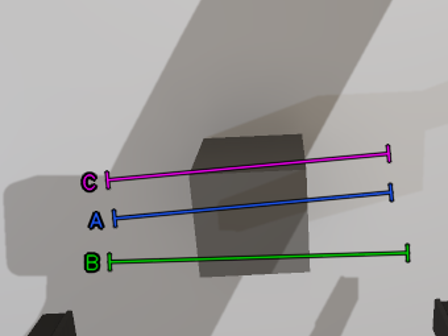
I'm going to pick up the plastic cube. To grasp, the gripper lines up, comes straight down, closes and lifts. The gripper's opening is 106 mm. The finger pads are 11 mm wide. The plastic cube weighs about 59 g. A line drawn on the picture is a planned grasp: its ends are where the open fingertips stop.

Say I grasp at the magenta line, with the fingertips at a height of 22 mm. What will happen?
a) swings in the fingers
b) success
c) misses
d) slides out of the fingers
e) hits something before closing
b
